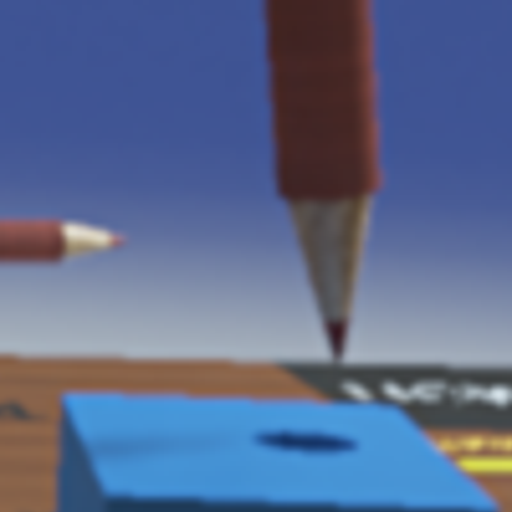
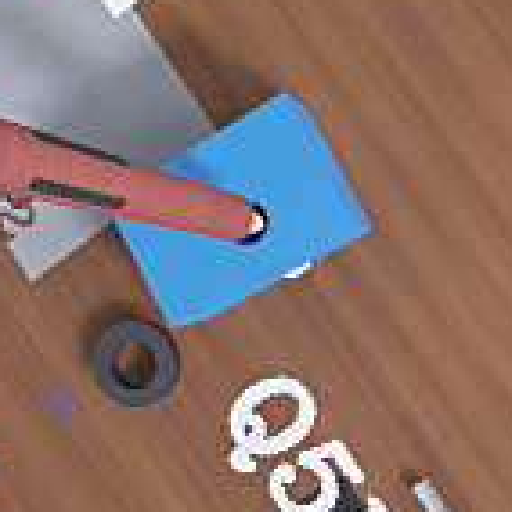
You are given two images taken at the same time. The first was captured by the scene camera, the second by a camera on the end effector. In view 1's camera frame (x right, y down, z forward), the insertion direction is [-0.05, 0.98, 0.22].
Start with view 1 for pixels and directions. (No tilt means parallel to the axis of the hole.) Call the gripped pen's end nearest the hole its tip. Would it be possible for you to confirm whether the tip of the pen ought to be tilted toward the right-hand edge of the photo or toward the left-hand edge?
It ought to be tilted toward the left-hand edge.
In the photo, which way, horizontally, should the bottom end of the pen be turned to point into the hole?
Left
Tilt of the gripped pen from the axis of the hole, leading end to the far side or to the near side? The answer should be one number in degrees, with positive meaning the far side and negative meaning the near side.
9
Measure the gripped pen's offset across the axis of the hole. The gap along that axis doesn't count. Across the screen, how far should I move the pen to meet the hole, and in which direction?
2.5 mm to the left
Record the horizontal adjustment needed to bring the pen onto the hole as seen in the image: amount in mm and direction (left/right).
2.5 mm left
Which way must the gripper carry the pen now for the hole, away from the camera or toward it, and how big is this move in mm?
Toward the camera, 4.8 mm.
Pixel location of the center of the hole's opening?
[304, 441]
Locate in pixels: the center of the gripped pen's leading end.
[338, 358]
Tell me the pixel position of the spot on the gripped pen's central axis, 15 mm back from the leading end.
[329, 201]
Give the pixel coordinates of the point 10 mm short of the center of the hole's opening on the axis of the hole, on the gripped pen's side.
[312, 334]
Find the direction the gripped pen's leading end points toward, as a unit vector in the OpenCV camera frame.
[0.09, 0.94, 0.34]
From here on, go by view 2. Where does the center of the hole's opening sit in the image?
[246, 223]
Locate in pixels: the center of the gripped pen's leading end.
[263, 225]
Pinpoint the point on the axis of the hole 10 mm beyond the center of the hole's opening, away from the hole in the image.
[236, 221]
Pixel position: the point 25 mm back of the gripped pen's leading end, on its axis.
[214, 212]
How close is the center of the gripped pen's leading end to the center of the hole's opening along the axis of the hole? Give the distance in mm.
7.2 mm
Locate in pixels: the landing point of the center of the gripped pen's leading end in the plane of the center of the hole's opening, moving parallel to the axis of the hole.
[270, 226]
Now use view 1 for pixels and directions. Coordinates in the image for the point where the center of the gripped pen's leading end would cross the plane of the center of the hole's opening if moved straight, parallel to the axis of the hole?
[332, 434]
